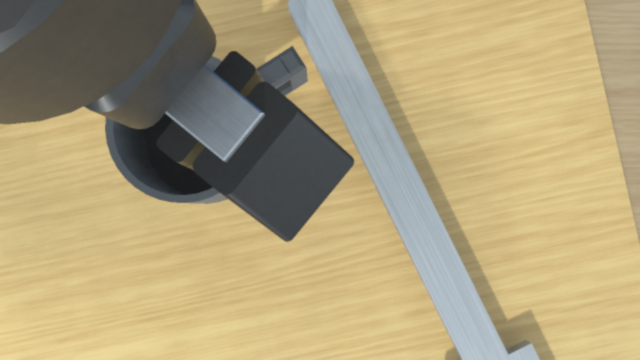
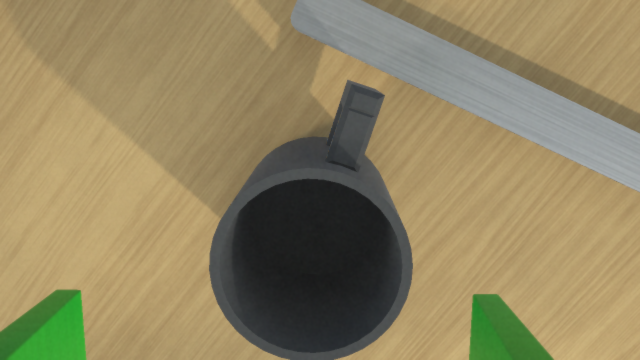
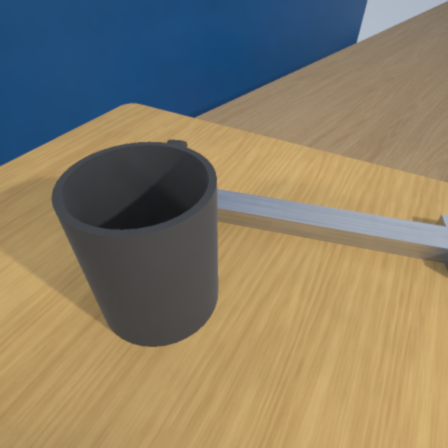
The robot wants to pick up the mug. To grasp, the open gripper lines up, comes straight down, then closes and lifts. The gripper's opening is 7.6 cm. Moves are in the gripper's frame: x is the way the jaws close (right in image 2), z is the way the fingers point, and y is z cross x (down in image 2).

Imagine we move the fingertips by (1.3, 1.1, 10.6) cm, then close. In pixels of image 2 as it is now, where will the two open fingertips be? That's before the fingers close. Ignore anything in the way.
(234, 241) and (437, 243)

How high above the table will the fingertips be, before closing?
5.6 cm

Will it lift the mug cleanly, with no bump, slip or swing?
No.
